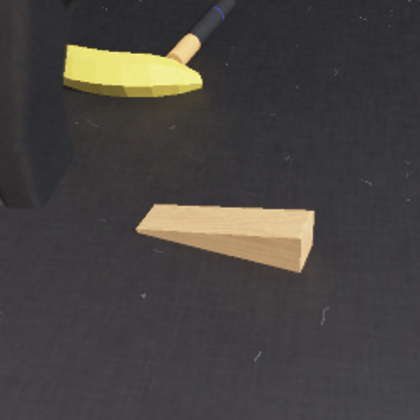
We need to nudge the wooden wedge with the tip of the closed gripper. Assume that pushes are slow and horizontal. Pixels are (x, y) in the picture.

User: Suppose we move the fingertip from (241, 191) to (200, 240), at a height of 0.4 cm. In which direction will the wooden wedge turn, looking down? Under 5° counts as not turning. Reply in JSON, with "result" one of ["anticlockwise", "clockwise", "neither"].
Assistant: {"result": "anticlockwise"}
